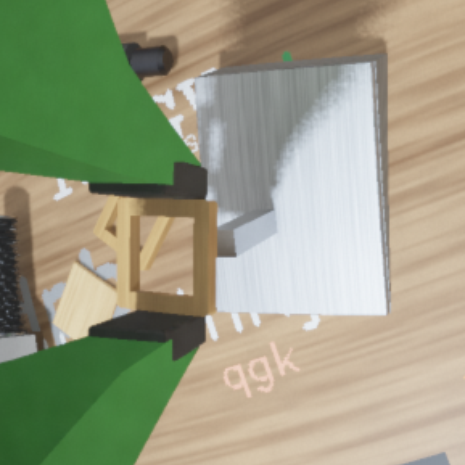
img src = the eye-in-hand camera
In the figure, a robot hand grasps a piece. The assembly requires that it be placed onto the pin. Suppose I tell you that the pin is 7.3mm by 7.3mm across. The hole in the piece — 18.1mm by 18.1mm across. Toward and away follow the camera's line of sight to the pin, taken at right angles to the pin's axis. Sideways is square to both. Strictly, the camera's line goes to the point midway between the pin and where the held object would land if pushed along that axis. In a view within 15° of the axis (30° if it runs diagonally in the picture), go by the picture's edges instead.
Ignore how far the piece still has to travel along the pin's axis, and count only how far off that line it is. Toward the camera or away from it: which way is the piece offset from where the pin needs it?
Away
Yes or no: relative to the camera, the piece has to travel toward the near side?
Yes
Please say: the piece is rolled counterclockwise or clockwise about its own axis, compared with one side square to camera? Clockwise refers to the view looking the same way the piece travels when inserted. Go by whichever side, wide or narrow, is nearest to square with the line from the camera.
clockwise
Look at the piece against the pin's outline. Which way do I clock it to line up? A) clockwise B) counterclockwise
B
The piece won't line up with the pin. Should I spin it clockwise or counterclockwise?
Spin it 2° counterclockwise.
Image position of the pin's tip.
[222, 243]
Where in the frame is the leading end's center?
[170, 255]
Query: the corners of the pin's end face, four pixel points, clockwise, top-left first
[209, 230], [233, 230], [236, 257], [212, 257]
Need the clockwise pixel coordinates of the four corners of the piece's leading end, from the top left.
[127, 198], [218, 200], [217, 314], [126, 305]
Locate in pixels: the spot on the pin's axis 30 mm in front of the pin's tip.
[167, 273]
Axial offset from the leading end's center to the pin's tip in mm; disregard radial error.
22.1 mm
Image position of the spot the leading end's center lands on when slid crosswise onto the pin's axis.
[183, 264]
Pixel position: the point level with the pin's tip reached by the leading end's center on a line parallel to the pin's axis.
[210, 235]
